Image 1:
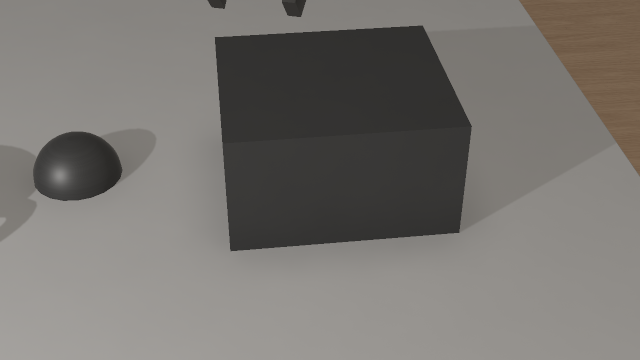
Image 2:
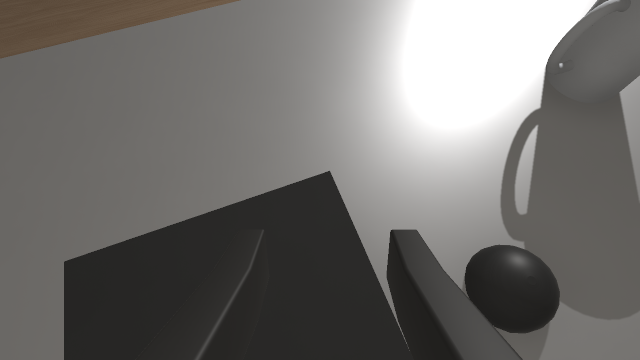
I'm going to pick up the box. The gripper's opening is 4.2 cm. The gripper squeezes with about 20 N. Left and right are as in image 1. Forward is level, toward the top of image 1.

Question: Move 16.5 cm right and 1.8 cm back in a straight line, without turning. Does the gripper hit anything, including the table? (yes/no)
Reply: no
